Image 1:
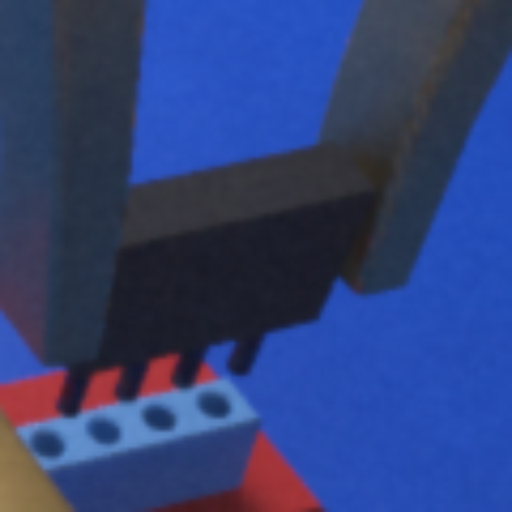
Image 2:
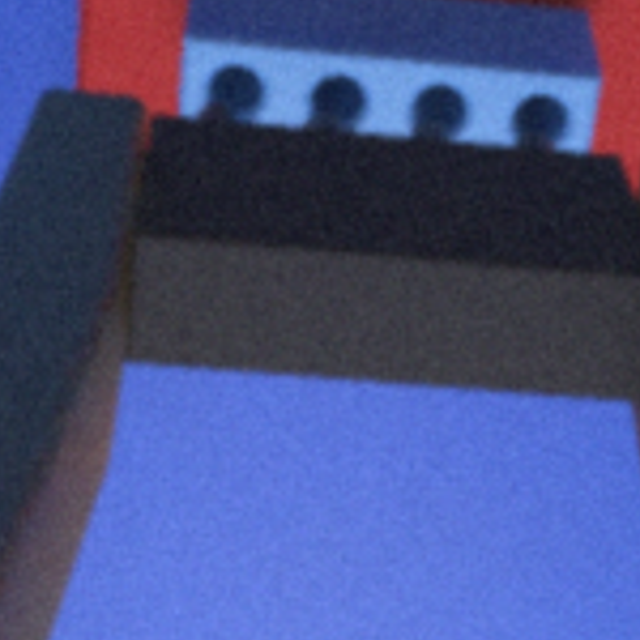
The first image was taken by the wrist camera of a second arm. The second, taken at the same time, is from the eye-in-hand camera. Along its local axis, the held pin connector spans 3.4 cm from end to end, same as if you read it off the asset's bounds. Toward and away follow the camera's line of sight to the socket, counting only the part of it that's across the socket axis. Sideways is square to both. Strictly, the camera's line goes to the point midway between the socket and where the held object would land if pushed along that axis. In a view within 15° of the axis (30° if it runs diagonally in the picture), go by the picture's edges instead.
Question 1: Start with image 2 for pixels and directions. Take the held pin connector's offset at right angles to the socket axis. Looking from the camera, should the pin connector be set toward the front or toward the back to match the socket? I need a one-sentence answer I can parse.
It should be set toward the back.
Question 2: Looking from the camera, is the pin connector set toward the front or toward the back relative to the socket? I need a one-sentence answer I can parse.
It is set toward the front.
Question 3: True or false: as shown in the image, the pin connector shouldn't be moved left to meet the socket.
True
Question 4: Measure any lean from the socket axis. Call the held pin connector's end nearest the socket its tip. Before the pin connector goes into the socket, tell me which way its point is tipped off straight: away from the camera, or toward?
Away
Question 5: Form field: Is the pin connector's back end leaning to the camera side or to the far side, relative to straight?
The back end leans 6° to the camera side.
